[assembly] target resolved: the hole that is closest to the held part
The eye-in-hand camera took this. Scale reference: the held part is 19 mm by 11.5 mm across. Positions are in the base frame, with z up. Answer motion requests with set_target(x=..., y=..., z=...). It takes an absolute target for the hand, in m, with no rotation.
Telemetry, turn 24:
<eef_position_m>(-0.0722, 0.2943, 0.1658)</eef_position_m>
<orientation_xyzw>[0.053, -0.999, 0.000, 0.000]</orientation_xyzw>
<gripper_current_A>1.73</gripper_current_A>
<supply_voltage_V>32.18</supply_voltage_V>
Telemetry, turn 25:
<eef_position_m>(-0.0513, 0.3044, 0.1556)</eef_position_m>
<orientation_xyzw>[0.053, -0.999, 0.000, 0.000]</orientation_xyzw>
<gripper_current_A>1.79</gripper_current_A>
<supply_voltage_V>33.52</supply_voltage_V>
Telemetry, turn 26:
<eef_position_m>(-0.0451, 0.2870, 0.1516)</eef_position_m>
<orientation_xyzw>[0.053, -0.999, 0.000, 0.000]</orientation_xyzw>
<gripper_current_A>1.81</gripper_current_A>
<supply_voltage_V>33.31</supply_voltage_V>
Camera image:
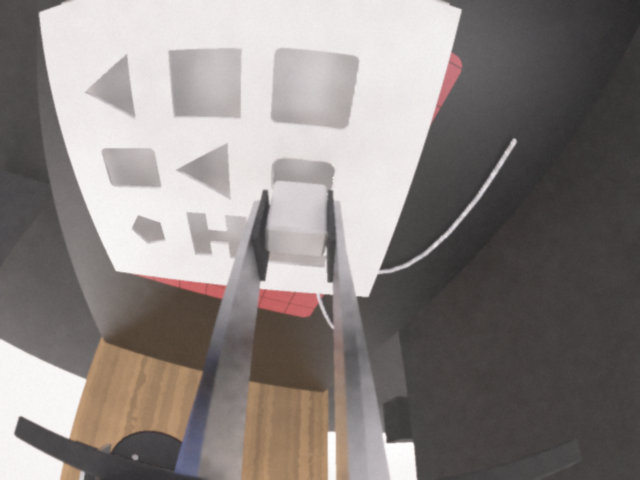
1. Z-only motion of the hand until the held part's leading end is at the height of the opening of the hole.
set_target(x=-0.0451, y=0.2870, z=0.1411)
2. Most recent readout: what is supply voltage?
33.31 V
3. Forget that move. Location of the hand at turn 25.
(-0.0513, 0.3044, 0.1556)
